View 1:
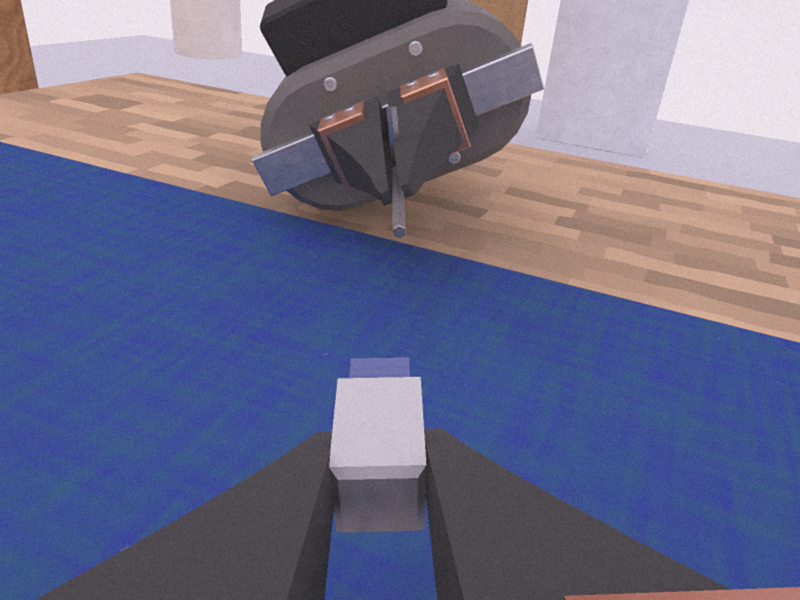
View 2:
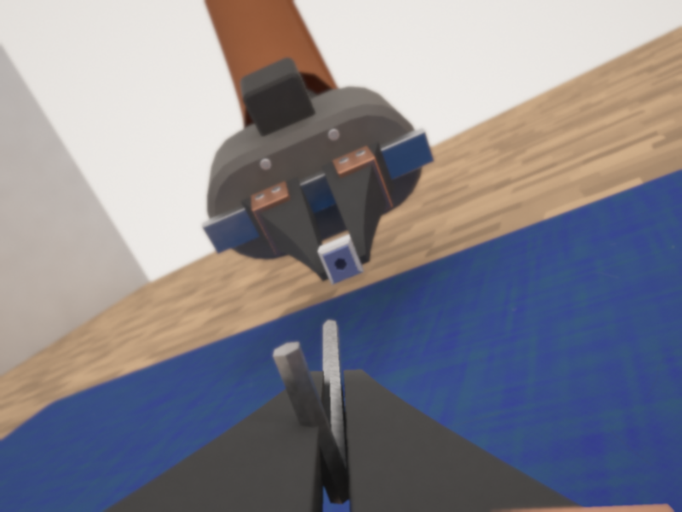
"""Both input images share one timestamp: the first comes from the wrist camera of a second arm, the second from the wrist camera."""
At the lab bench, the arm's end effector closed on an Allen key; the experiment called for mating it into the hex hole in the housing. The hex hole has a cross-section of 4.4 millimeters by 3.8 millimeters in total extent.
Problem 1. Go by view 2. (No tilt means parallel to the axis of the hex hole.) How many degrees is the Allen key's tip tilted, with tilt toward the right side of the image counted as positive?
-2°

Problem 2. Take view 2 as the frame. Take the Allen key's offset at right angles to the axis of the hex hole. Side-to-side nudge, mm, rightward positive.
1.9 mm

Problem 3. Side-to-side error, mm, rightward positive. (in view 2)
-1.9 mm

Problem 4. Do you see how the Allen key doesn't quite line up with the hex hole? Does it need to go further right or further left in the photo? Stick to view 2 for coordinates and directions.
It needs to go further right.

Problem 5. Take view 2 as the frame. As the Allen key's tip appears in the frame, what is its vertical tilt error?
Tip tilted up

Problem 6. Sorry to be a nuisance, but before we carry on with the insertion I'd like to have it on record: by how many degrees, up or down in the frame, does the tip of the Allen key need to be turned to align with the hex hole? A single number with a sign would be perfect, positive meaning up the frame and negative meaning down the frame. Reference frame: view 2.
-6°

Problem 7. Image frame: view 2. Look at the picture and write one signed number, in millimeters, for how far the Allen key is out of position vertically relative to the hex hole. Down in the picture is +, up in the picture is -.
+5.4 mm

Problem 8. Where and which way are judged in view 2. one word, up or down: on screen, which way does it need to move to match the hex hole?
up

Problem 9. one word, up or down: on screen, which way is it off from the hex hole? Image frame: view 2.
down
